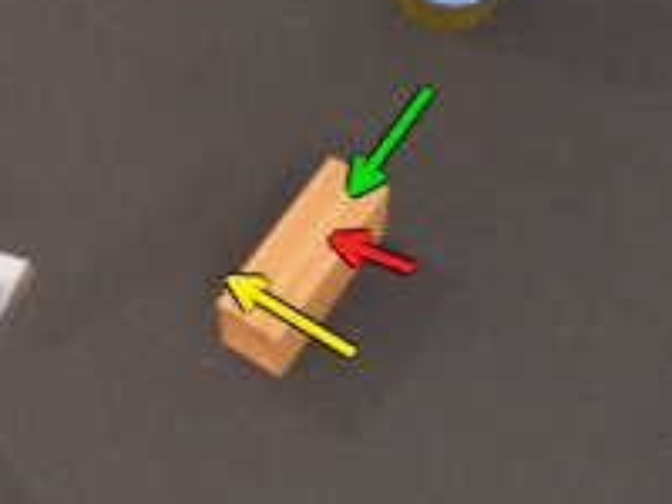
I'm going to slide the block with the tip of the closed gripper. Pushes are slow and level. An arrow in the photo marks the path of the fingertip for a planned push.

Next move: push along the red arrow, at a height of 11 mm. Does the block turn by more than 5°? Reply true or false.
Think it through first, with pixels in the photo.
The push goes from (409, 267) to (336, 239).
In the photo, it goes mostly left.
The center of mass is at (306, 265). Projected to the push's height, it's at (306, 271).
The push's line passes above the center of mass.
Pushing left, above the center of mass, turns it counterclockwise.
Answer: true
